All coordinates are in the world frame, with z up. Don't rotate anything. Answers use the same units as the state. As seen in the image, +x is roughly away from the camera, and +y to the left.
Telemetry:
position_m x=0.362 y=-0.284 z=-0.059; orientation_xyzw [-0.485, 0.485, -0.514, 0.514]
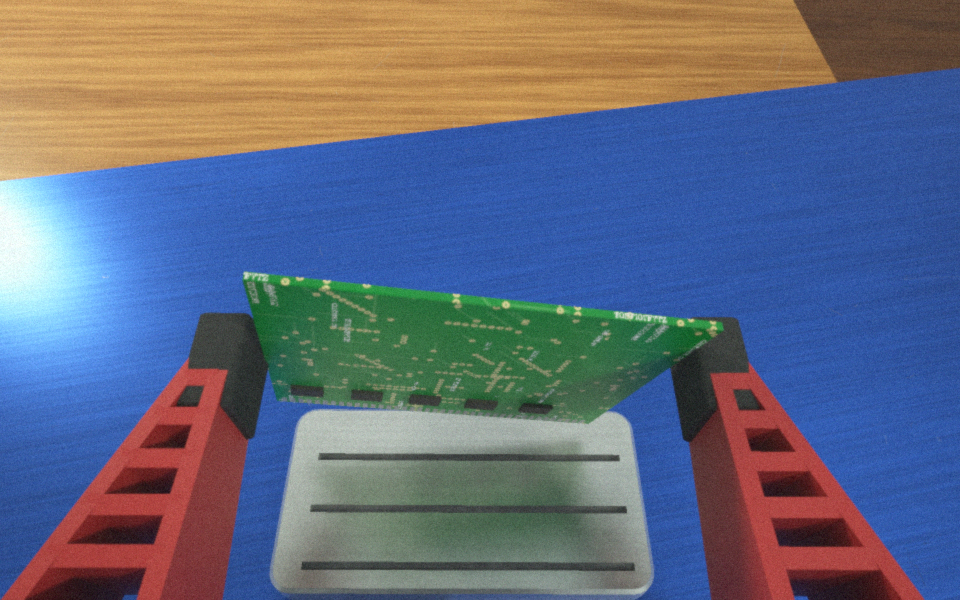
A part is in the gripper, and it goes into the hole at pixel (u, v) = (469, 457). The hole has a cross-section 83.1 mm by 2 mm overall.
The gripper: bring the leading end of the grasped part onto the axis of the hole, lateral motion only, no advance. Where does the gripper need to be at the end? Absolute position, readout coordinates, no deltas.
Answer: x=0.355 y=-0.292 z=-0.059
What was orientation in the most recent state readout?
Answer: [-0.485, 0.485, -0.514, 0.514]
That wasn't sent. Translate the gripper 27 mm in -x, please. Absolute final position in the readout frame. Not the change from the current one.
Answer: x=0.335 y=-0.284 z=-0.059
